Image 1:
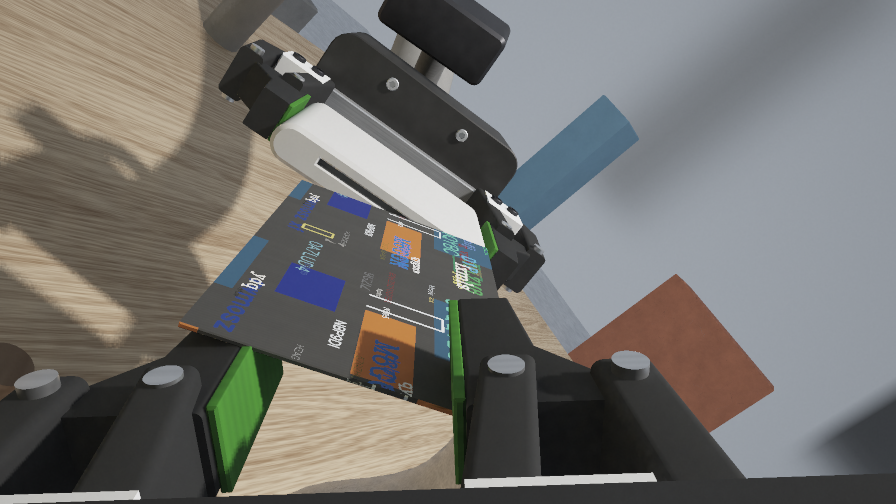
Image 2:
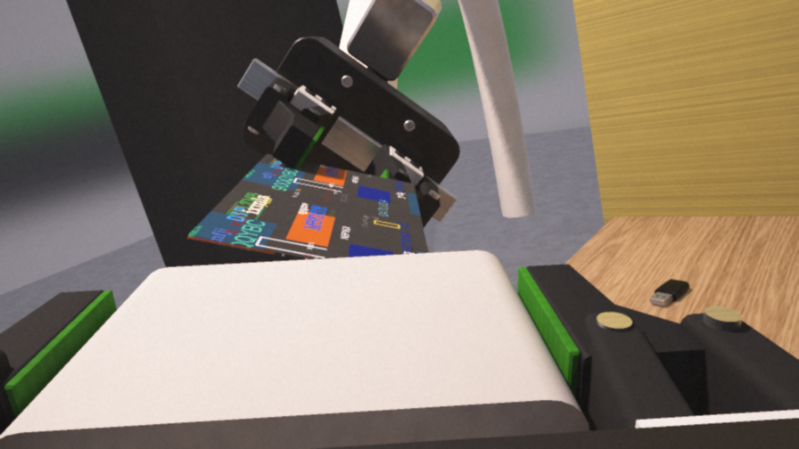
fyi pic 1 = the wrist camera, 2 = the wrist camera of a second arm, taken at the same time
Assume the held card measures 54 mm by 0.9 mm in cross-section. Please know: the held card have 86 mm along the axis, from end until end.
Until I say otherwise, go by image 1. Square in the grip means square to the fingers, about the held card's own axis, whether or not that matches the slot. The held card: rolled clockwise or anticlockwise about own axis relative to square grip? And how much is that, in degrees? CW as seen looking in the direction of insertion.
Clockwise, 23°

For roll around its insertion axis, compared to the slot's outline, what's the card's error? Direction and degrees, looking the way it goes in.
Counterclockwise 15°

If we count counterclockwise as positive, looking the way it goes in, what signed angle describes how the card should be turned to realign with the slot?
-15°

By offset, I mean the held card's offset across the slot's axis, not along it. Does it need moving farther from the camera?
Yes.

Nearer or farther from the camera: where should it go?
farther

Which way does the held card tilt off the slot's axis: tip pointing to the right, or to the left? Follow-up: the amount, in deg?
Right, 1°

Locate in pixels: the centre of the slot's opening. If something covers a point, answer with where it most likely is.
[399, 217]

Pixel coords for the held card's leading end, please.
[396, 215]

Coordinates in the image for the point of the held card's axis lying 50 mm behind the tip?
[381, 287]

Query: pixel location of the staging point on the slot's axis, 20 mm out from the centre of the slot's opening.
[396, 239]

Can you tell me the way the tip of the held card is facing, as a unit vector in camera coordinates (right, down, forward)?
[-0.02, -0.34, 0.94]

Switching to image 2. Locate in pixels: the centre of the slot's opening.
[301, 280]

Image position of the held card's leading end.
[313, 260]

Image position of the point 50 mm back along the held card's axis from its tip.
[332, 197]

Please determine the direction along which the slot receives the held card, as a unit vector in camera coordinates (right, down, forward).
[0.04, 0.33, -0.94]

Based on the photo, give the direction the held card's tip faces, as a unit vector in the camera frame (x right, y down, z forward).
[0.03, 0.32, -0.95]

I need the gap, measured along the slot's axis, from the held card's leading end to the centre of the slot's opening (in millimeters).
6.8 mm

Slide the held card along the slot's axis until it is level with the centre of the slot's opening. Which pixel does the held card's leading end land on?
[310, 273]

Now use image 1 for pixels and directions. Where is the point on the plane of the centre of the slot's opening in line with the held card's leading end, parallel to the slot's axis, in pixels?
[397, 209]
